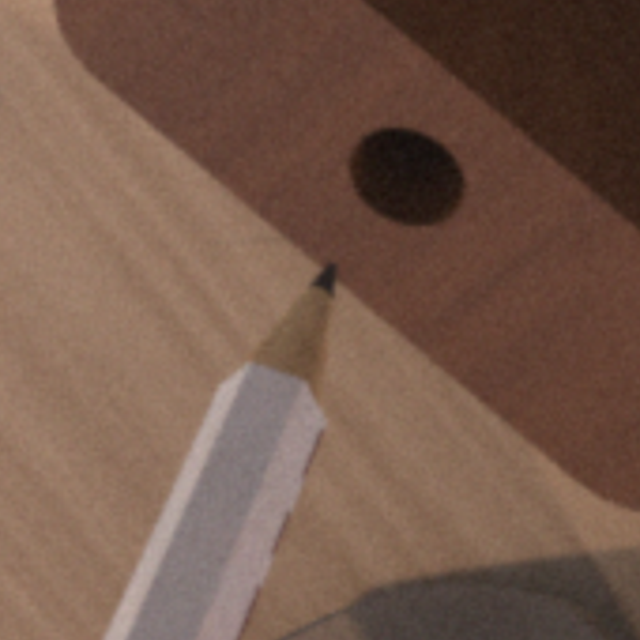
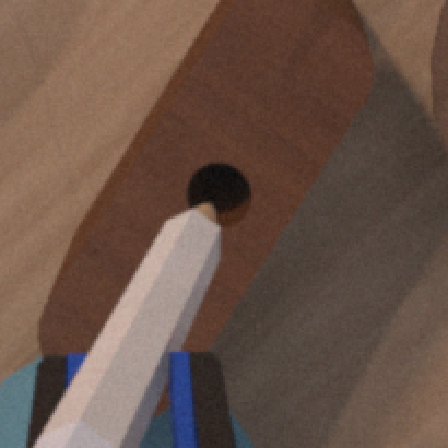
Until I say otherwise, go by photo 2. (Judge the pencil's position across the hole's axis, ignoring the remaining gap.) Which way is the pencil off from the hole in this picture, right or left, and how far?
Left, 1.0 mm
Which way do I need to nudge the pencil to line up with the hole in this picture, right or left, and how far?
Right, 1.0 mm
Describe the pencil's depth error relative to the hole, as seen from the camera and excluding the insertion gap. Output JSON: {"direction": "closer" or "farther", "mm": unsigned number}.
{"direction": "closer", "mm": 2.7}
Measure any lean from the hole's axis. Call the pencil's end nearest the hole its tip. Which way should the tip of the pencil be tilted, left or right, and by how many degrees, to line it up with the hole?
Left, 7 degrees
